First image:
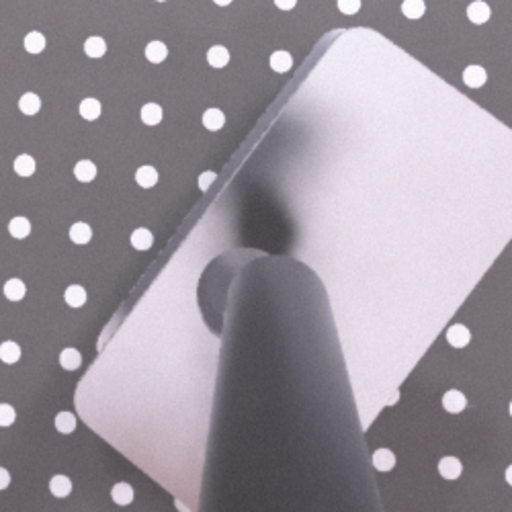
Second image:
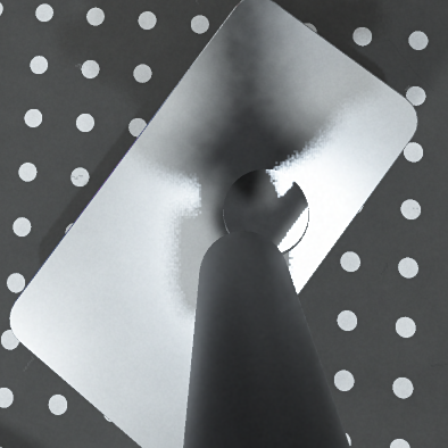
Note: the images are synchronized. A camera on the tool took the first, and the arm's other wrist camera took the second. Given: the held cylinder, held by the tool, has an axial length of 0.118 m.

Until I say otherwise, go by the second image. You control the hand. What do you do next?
Swing the held cylinder's back end 2.5 deg left, pivoting on its tip. Move the held cylinder 8.0 mm right and 9.1 mm closer to the camera. Then guide it straight in.
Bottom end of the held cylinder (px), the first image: (277, 306)
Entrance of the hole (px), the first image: (245, 297)
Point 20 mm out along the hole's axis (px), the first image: (246, 328)
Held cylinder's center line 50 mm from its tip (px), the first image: (285, 435)
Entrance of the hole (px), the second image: (266, 213)
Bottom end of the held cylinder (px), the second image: (244, 277)
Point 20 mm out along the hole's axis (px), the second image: (268, 231)
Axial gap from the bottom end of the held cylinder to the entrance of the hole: 29.7 mm
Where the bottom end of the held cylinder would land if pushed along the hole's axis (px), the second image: (243, 243)
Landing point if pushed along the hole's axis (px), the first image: (270, 263)
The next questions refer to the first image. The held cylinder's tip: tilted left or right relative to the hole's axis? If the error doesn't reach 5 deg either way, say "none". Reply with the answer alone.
none
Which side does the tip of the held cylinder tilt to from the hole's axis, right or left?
Right
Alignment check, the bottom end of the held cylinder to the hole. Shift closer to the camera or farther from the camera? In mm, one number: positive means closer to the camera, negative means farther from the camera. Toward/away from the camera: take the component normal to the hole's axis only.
-9.0
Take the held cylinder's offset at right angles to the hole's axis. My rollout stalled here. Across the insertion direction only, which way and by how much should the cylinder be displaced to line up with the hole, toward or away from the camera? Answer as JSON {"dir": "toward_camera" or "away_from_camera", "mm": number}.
{"dir": "away_from_camera", "mm": 9.0}
